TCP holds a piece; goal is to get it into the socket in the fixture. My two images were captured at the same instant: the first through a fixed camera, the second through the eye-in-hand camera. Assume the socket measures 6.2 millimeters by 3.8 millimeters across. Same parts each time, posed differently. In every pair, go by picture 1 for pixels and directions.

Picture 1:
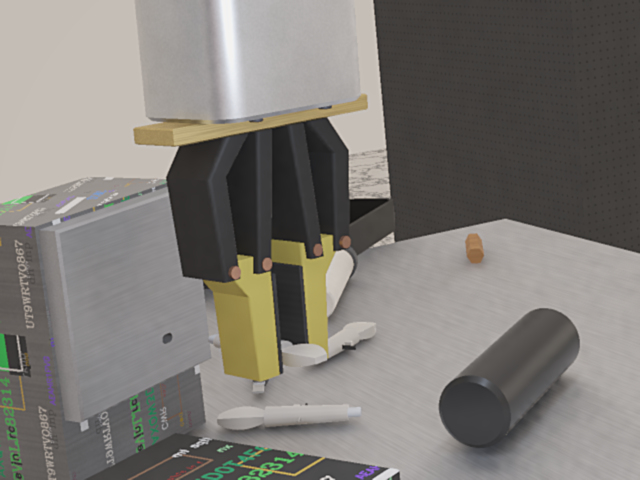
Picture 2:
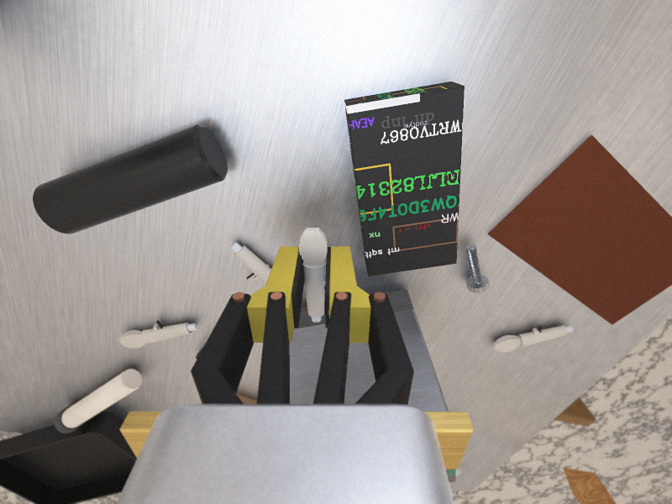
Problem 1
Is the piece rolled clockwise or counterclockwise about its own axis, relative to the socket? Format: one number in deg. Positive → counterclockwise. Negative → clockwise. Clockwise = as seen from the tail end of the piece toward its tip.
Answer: -2

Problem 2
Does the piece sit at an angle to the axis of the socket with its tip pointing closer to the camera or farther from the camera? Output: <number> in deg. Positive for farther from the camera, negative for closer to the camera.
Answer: 10

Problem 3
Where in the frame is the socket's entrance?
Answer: [167, 338]

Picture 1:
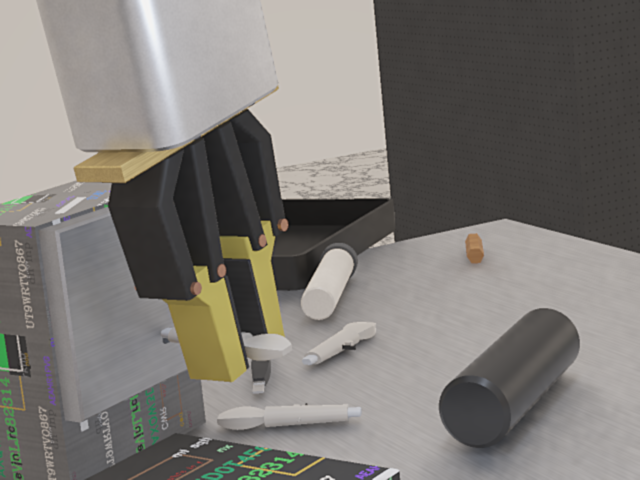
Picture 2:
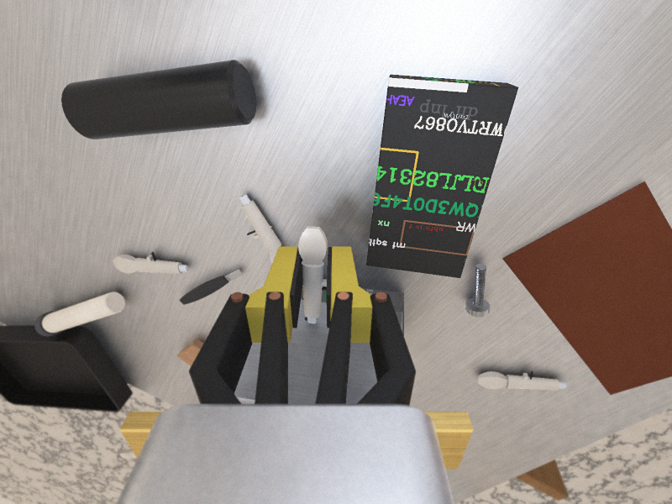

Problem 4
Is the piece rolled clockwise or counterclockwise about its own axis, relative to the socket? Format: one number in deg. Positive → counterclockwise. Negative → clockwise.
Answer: 5

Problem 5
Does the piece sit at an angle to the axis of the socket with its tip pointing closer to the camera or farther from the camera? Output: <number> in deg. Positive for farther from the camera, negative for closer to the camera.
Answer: 0

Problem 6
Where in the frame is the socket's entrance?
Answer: [167, 338]

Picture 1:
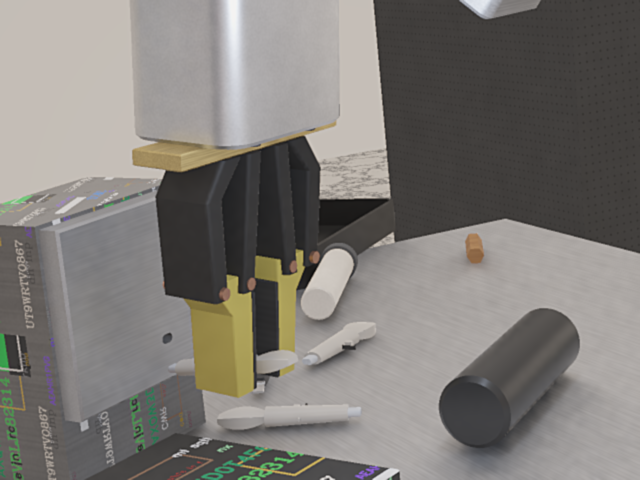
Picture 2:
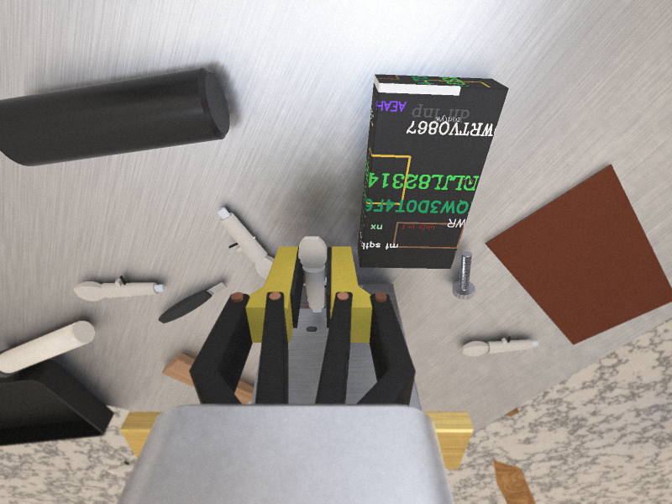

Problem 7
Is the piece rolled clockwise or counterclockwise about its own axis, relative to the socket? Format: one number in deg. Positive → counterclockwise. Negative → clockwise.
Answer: -1

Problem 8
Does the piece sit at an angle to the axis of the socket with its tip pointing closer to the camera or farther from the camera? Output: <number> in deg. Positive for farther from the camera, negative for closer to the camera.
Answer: 3

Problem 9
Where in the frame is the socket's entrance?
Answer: [167, 338]

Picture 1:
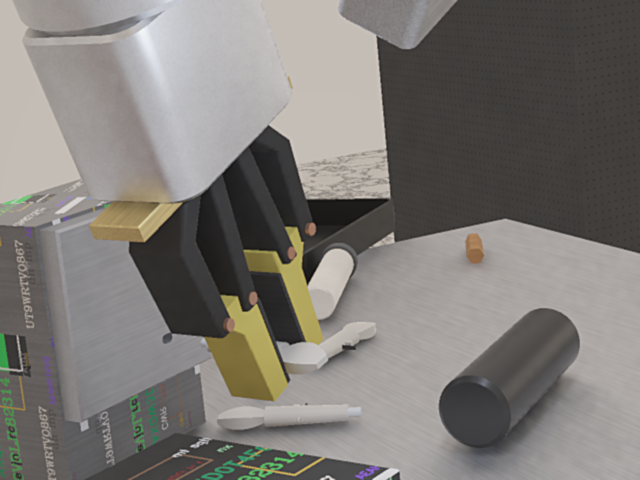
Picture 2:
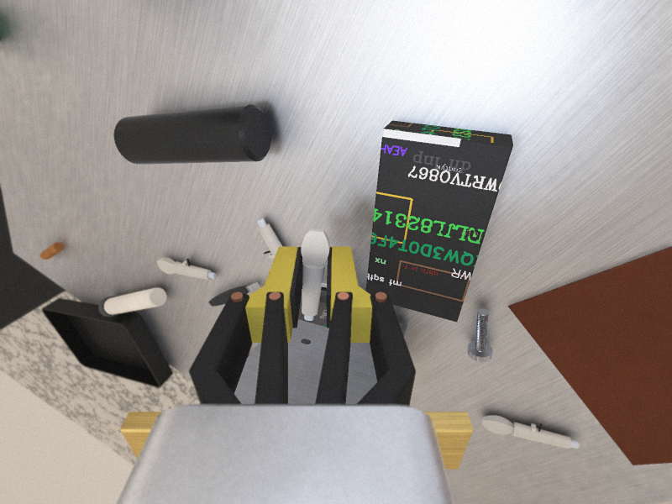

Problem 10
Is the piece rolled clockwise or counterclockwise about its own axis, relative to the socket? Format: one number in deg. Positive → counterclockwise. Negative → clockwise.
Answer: 16

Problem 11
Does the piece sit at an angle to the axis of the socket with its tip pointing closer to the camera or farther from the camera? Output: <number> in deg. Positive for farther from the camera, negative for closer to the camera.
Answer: 6

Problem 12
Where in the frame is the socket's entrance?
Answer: [167, 338]
